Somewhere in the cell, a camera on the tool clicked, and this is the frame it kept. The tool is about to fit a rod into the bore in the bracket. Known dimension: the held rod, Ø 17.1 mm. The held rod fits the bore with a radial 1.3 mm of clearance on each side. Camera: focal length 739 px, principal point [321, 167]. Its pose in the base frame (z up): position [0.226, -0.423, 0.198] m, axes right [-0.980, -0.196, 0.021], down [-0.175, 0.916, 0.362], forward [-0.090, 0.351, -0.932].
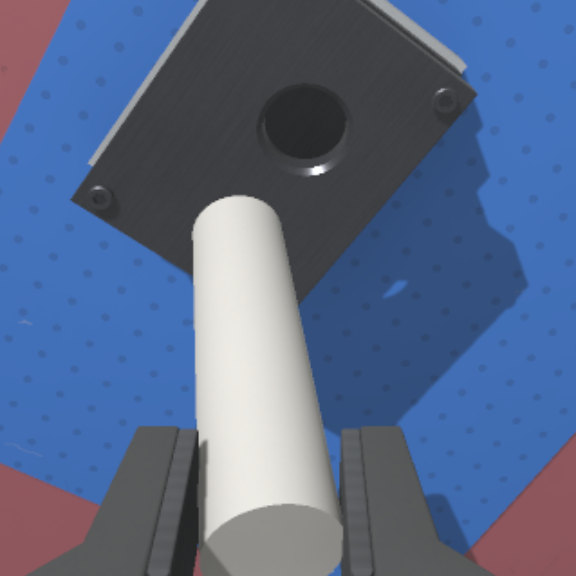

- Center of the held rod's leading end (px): [237, 233]
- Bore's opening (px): [305, 130]
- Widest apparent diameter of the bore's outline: 85 px
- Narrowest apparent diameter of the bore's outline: 81 px
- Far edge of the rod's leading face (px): [233, 269]
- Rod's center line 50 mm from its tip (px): [261, 439]
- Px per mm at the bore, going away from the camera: 4.1
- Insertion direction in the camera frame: [-0.02, -0.36, 0.93]
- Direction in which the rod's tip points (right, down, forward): [-0.16, -0.48, 0.86]
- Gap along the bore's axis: 32.7 mm
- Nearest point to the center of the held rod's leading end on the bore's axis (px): [305, 185]
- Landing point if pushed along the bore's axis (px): [249, 171]
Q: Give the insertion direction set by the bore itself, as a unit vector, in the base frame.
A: [0.00, 0.00, -1.00]
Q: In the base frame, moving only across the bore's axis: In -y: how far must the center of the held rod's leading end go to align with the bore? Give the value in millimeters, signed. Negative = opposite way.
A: 12.5
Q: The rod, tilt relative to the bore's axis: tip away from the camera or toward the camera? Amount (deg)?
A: Toward, 6.7 degrees
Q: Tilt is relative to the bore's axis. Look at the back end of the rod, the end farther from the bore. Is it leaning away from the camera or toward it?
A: Away
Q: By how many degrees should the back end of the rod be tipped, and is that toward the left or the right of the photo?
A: 9.0°, toward the left.
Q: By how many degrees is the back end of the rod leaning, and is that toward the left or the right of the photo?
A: 9.0°, toward the right.
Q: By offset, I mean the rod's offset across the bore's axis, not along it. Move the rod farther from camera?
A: No
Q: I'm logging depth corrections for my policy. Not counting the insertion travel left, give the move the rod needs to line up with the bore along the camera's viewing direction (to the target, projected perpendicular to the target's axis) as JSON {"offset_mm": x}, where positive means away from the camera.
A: {"offset_mm": -11.5}
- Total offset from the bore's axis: 16.6 mm
